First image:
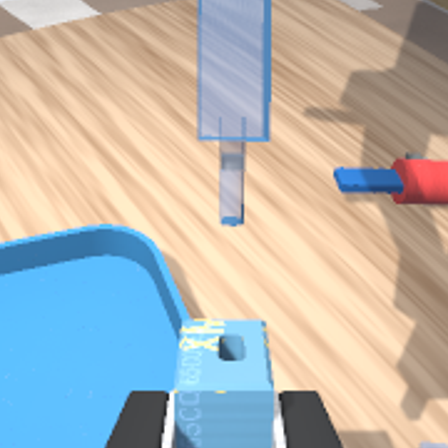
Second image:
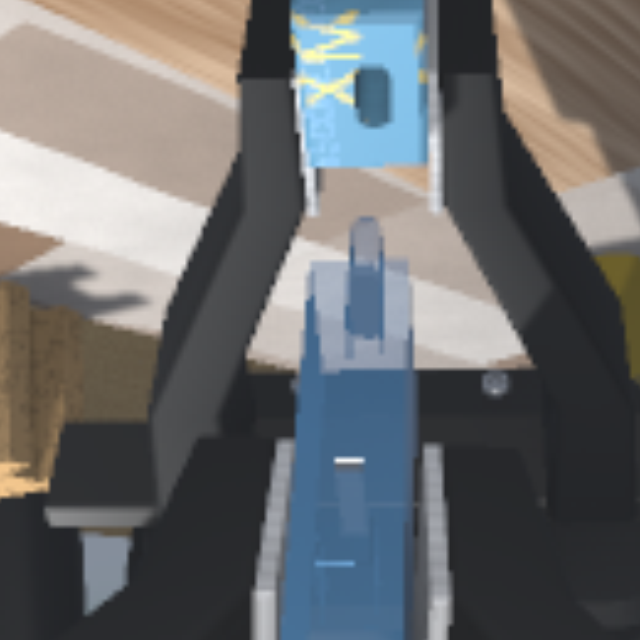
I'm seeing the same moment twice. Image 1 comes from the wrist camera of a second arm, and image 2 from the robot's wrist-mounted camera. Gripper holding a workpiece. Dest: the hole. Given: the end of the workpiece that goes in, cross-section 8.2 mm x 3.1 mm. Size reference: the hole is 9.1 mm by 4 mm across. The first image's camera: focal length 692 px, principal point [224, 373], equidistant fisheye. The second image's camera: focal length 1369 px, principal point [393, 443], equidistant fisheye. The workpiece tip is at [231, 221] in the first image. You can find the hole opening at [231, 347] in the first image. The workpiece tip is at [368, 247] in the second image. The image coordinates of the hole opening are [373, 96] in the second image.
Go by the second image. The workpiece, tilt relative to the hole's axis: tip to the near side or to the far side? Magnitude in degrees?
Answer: 7° to the far side
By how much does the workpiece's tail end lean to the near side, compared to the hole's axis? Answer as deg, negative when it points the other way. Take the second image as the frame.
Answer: 7
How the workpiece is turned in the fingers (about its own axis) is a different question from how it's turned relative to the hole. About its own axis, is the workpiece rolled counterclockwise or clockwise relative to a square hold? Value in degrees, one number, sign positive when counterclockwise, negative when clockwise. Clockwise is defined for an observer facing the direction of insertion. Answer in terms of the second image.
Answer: 6
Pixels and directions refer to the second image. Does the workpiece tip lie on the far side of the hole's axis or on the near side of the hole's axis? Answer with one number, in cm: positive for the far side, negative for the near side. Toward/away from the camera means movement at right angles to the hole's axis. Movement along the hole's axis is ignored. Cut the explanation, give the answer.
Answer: 0.23
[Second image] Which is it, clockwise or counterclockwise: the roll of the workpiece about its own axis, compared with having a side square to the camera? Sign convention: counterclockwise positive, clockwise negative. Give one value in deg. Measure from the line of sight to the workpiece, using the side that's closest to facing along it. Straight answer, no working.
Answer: 6
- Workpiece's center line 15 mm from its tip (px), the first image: [232, 112]
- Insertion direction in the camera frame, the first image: [0.00, 0.87, 0.49]
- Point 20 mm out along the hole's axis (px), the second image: [367, 226]
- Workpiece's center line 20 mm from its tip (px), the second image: [362, 387]
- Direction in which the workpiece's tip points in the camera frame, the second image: [0.01, -0.74, 0.68]
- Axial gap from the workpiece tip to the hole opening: 2.08 cm
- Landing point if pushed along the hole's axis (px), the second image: [373, 112]
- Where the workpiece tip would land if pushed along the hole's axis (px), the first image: [231, 354]
